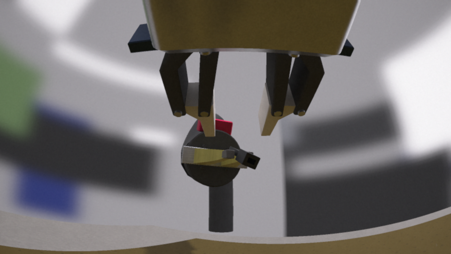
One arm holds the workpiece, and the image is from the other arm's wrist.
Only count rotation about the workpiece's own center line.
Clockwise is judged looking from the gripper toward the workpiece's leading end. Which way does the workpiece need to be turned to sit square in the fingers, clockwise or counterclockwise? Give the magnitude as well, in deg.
clockwise, 17°
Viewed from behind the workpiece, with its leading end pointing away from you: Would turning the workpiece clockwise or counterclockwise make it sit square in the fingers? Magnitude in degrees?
clockwise, 17°
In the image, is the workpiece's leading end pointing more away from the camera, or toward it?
toward
